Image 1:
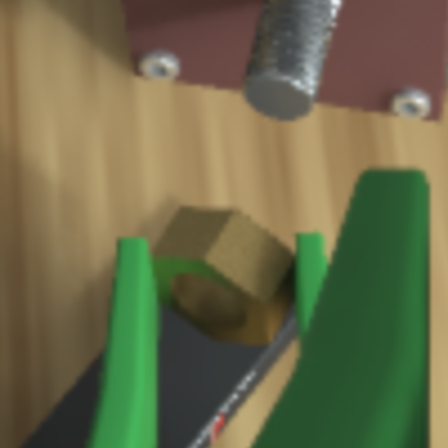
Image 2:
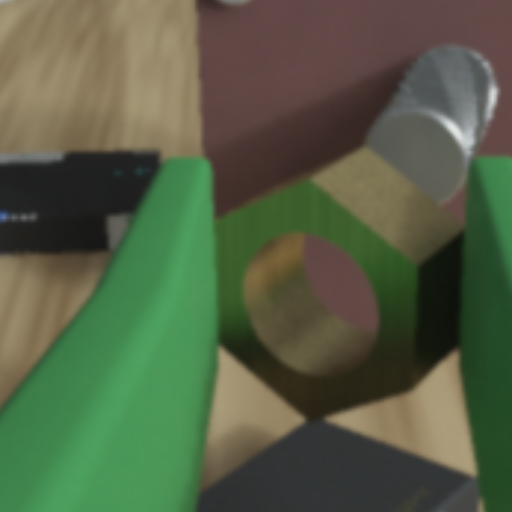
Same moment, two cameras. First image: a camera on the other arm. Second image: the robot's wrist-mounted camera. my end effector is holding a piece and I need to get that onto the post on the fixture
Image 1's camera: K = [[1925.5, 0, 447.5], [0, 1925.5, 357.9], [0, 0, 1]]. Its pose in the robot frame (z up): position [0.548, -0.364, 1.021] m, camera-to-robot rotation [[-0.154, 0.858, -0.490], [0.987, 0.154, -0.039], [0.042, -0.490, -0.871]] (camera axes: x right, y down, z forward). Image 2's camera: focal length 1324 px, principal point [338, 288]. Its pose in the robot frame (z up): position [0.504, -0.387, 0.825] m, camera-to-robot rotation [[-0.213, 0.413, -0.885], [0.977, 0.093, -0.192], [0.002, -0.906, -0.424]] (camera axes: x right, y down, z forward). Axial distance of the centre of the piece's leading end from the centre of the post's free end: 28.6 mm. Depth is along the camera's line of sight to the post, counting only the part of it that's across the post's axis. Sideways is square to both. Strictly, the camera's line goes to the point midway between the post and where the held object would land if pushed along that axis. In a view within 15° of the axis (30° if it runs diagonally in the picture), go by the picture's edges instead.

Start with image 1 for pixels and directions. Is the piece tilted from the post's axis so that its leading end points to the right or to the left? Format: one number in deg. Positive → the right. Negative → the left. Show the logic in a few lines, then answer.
Leading end at [240, 250]
10 mm back along its center line: [209, 300]
If it were straight, that would be at [226, 306]
The difference has a component of 18.3 px to the left
At about 6.86 px/mm, that's 18.3 / 6.86 = 2.7 mm
Its tail end leans asin(2.7 / 10) = 16° that way, so its leading end points to the right
Answer: 16
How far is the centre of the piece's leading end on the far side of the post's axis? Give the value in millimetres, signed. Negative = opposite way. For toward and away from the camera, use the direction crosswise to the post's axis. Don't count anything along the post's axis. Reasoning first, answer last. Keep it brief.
Image 1: leading end at [240, 250], post at [277, 99]
Image 2: leading end at [364, 264], post at [415, 161]
Let g be the gap along the axis, d the offset away from image 1's camera, and s the offset to the right in image 1
s ≈ 0.1 mm
In image 1 it looks 23.1 mm out along the axis: 0.81 g + 0.58 d = 23.1
In image 2 it looks 10.2 mm out along the axis: 0.36 g + 0.91 d - 0.21 s = 10.2
Solving: g = 28.6 mm, d = -0.1 mm
Answer: -0.1
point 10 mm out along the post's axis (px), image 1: [264, 150]
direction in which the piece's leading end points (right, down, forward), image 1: [0.41, -0.77, 0.49]
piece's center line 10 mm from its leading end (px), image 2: [310, 304]
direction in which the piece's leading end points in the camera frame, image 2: [0.47, -0.35, 0.81]
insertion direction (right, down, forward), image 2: [0.21, -0.41, 0.89]
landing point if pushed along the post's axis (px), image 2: [416, 159]
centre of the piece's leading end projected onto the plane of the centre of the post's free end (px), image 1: [278, 98]
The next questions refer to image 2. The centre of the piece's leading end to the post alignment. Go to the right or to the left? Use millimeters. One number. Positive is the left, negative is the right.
0.1
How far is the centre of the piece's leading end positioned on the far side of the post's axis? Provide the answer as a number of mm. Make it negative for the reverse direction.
-0.2
